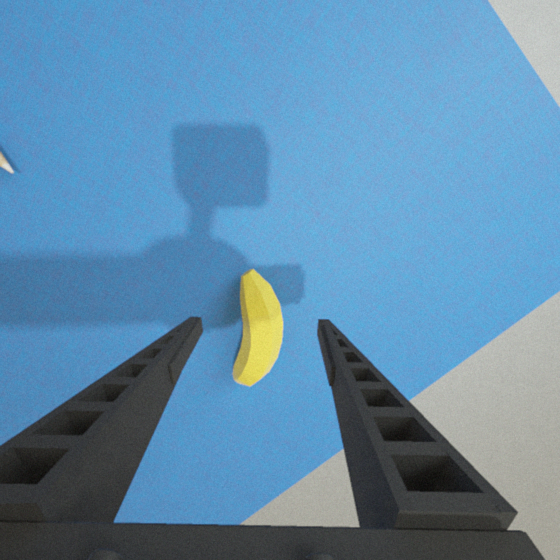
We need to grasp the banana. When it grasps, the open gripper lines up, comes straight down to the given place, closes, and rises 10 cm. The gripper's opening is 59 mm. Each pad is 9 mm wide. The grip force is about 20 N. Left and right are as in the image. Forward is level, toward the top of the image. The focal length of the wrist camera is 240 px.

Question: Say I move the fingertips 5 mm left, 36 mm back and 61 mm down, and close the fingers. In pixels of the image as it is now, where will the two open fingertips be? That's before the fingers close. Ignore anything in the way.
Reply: (224, 323) and (297, 324)

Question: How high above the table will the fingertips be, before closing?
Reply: 5 mm

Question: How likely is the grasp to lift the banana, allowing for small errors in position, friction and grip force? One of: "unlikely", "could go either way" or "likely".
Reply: likely
